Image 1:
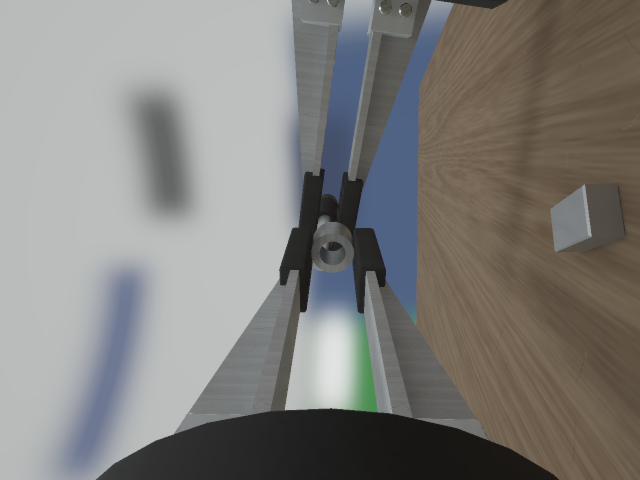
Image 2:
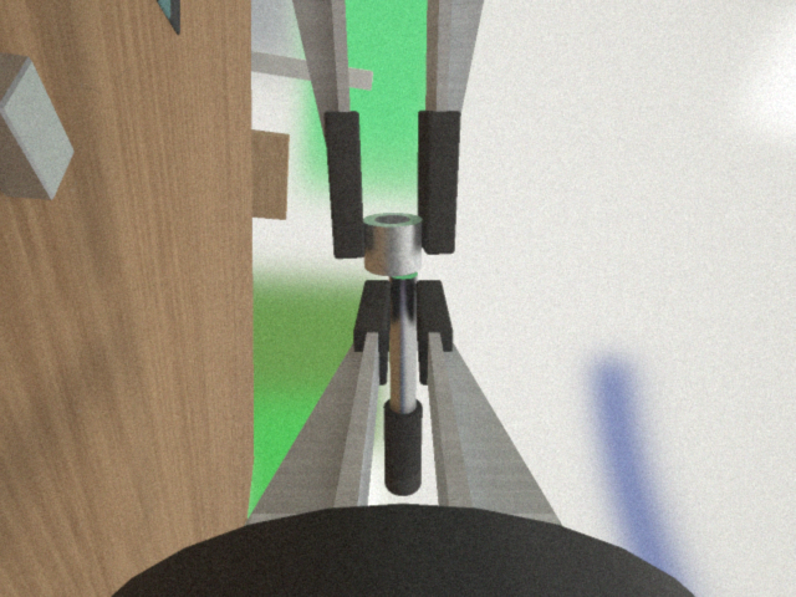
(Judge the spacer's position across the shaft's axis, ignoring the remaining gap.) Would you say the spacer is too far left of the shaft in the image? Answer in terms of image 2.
Yes

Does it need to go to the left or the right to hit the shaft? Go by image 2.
right

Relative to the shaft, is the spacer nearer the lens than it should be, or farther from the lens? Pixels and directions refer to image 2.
Nearer

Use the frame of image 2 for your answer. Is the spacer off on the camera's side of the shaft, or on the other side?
the camera's side
